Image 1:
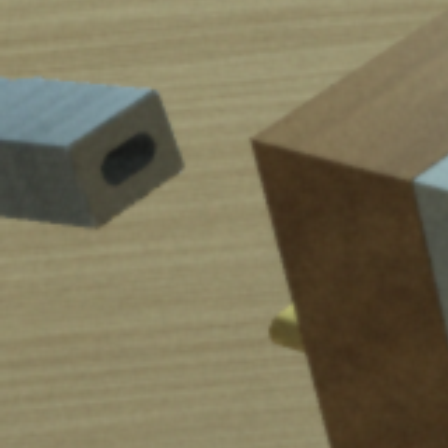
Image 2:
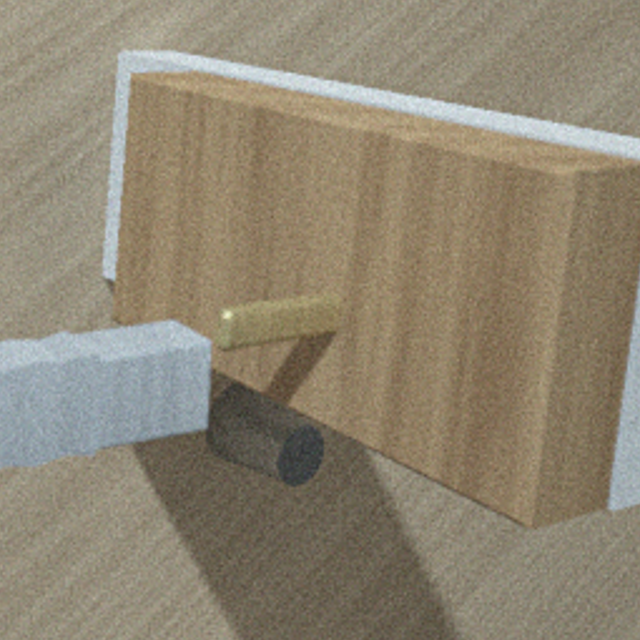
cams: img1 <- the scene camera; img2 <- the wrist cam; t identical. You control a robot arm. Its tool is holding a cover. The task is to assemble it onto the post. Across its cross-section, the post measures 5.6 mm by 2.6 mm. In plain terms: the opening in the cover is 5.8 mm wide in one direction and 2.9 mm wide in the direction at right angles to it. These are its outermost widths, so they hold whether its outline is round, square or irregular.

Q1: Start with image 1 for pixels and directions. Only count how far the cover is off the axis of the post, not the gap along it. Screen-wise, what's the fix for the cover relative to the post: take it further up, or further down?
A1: Take it further down on the screen.
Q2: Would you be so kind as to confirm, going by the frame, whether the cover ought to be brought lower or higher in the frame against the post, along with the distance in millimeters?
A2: Lower, 8 mm
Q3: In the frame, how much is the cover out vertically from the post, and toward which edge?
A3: 8 mm, toward the top edge
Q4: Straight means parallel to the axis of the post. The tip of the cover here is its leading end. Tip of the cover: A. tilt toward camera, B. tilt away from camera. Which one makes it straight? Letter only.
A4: B
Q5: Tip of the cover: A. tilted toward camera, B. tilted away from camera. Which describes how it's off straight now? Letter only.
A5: A
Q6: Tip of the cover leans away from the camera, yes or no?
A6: No
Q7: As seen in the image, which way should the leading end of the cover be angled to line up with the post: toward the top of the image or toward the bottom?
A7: bottom
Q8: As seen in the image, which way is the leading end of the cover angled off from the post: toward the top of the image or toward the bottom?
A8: top
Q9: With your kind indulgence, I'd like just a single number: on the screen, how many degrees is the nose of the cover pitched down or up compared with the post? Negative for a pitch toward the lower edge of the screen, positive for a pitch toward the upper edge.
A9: +6°
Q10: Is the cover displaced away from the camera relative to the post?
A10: No
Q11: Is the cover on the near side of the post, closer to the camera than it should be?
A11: Yes
